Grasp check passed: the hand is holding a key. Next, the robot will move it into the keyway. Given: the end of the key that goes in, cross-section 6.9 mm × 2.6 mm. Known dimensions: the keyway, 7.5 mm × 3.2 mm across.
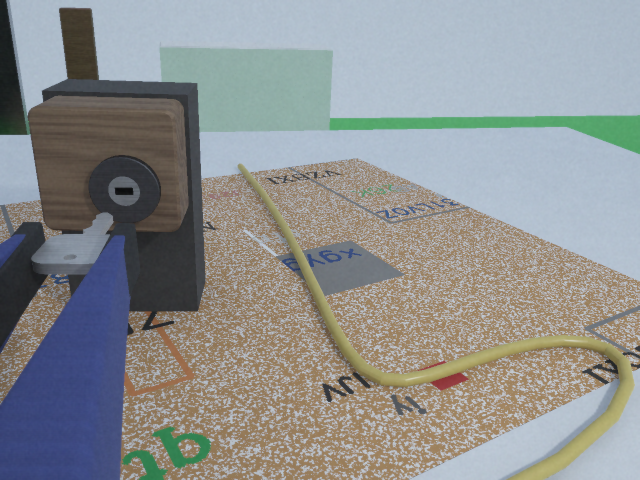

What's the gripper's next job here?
It's lined up and straight, so slide it straight in.
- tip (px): [105, 216]
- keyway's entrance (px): [124, 191]
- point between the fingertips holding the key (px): [83, 247]
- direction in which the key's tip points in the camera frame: [-0.06, -0.39, 0.92]
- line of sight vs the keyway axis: 23°
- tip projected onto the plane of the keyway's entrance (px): [123, 191]
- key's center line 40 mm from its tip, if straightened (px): [71, 262]
